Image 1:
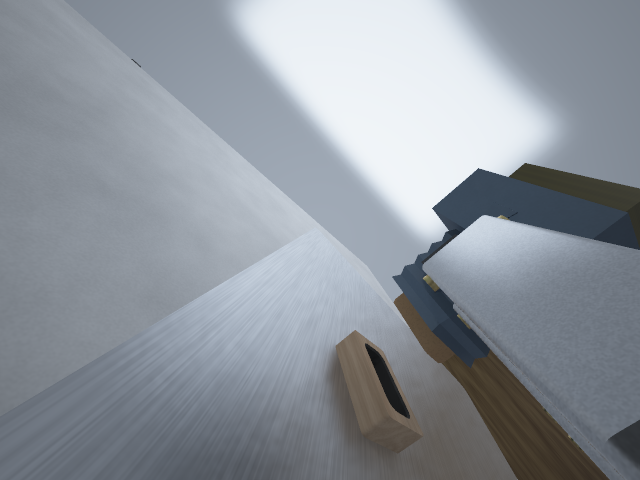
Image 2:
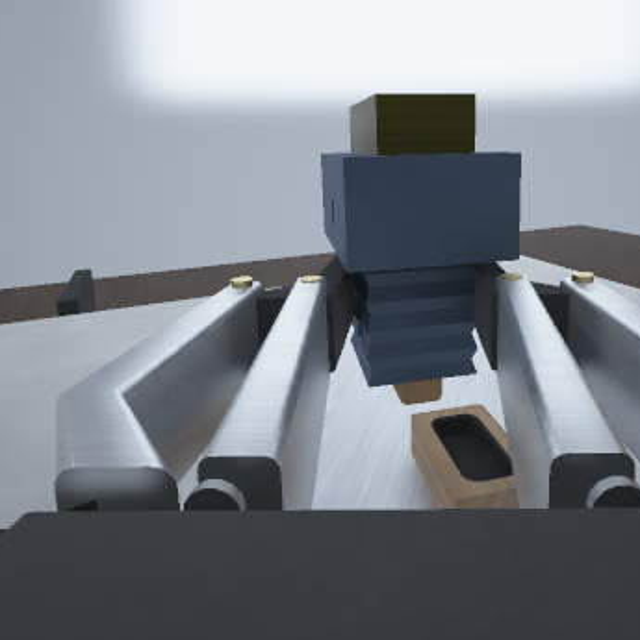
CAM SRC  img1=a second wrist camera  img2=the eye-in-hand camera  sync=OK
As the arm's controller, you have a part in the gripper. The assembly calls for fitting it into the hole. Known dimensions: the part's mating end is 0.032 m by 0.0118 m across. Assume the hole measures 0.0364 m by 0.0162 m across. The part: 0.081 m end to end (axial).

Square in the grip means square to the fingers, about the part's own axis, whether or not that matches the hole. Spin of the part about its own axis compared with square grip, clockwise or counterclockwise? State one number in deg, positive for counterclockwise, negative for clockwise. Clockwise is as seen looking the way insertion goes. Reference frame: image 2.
14
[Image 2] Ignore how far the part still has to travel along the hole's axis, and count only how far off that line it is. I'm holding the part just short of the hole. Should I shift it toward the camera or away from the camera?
I should shift it away from the camera.
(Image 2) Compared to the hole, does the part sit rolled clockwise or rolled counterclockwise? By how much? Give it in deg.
Clockwise, 2 degrees
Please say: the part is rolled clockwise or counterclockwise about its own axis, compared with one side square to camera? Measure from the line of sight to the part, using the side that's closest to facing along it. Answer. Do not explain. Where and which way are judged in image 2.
Counterclockwise
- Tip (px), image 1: [414, 329]
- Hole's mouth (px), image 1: [385, 377]
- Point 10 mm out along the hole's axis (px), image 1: [401, 365]
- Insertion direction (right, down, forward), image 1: [-0.72, 0.66, 0.18]
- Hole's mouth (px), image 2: [470, 444]
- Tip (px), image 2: [409, 379]
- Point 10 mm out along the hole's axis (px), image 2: [470, 416]
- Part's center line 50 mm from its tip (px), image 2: [406, 215]
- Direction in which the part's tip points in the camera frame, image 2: [0.02, 0.98, 0.18]
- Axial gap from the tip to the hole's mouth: 29 mm
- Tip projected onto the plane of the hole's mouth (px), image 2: [410, 466]
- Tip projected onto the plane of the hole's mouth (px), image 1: [362, 369]
